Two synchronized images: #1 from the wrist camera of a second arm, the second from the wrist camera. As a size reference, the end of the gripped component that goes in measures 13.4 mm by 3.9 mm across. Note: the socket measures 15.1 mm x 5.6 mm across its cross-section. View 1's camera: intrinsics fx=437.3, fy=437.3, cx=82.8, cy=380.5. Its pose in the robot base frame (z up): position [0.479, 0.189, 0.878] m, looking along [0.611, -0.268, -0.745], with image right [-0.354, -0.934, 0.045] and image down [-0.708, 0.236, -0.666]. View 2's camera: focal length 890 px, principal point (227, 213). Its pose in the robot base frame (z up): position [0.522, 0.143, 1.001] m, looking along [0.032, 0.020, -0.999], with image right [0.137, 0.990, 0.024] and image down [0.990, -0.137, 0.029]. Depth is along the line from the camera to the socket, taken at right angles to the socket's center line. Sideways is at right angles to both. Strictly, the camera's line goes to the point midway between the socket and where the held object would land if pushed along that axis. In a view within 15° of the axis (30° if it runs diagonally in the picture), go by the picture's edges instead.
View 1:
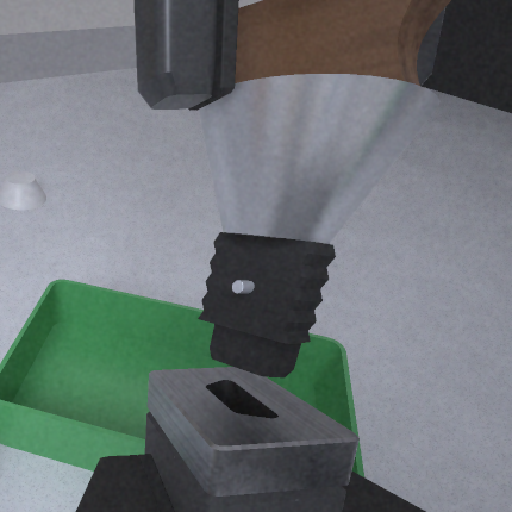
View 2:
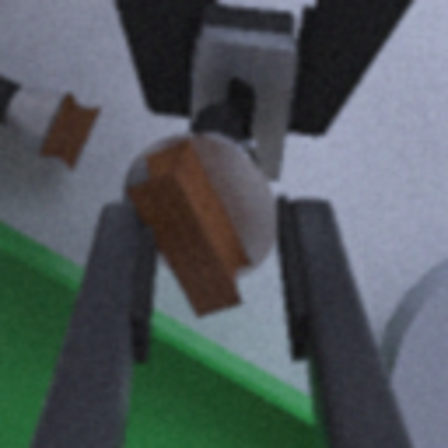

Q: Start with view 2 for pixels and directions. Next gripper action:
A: Tilt the gripped component's back end 7 degrees to the right, pivoting on its leading end. Twist it 31 degrees clockwise, as seen from its back end. Shift the gripped component 1.0 mm to the right and 1.3 mm toward the viewer. Then slide it straight in.
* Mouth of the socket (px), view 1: (235, 397)
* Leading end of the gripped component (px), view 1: (241, 366)
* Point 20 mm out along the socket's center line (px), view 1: (253, 257)
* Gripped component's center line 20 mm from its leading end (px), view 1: (277, 222)
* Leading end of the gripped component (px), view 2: (232, 128)
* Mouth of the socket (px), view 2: (239, 113)
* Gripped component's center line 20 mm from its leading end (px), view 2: (214, 175)
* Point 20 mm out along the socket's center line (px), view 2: (235, 159)
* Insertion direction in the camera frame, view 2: [0.04, -0.50, 0.87]
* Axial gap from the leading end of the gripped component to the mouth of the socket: 4.4 mm
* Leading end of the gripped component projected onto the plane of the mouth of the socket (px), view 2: (233, 119)
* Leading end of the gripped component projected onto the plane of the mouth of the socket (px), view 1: (238, 393)
